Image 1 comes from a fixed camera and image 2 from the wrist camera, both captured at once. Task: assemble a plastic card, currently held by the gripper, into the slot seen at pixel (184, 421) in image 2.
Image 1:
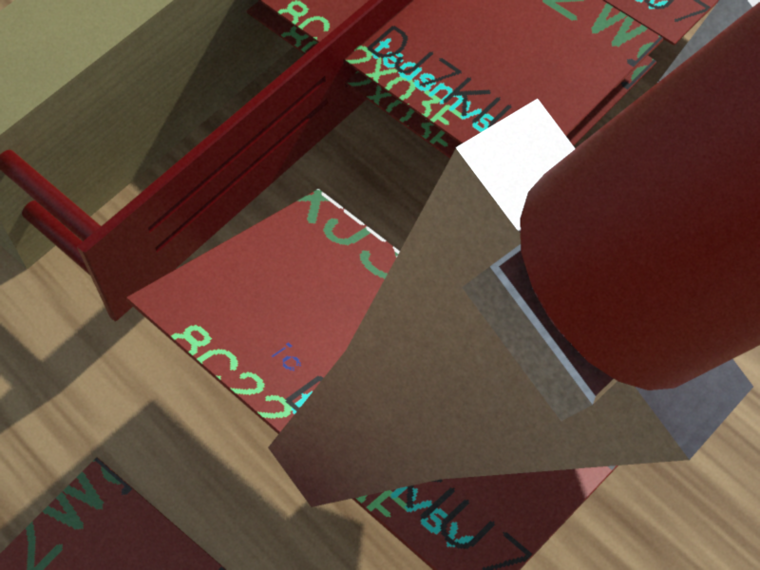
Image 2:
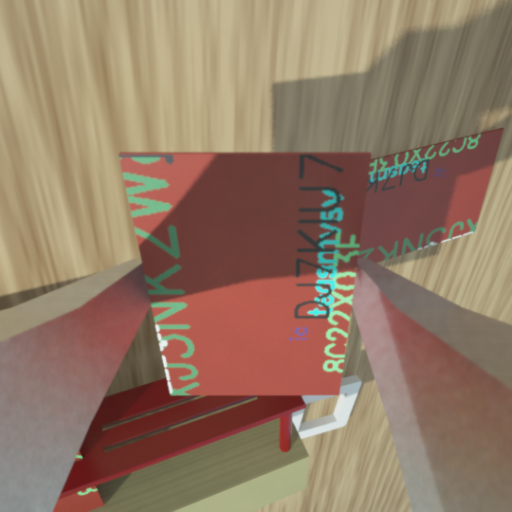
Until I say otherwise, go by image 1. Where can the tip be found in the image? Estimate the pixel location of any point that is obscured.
(228, 240)

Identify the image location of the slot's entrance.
(240, 151)

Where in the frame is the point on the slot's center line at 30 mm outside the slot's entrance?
(338, 227)

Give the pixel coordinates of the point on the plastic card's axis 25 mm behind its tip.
(318, 314)

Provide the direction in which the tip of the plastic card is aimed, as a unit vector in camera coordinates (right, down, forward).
[-0.74, -0.58, 0.33]

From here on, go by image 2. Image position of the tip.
(255, 394)

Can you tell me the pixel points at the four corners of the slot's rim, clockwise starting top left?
(103, 446), (256, 393), (258, 398), (104, 452)

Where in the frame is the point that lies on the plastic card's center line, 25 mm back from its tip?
(252, 342)

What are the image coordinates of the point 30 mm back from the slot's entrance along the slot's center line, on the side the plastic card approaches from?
(174, 368)

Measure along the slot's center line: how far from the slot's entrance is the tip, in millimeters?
21.6 mm

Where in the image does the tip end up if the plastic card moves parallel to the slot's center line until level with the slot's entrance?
(256, 431)

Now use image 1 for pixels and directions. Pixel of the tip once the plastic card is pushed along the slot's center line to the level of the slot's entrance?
(155, 181)

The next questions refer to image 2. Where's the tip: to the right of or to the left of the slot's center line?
Right

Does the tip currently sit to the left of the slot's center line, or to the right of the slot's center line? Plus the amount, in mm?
Right, 24.3 mm

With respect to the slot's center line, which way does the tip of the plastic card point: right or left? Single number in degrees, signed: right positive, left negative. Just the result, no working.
0

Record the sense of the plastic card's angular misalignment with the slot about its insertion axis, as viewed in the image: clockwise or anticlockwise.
clockwise

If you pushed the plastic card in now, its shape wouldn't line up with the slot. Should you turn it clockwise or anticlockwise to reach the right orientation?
Turn it anticlockwise.

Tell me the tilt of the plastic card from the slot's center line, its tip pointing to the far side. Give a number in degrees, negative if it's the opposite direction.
0

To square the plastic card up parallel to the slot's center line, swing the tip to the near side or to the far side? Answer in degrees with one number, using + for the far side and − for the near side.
0

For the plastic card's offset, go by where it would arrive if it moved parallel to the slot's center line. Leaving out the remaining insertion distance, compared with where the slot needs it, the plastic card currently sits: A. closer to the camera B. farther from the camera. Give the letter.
A

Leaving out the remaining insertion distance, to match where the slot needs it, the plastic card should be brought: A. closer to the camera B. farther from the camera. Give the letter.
B
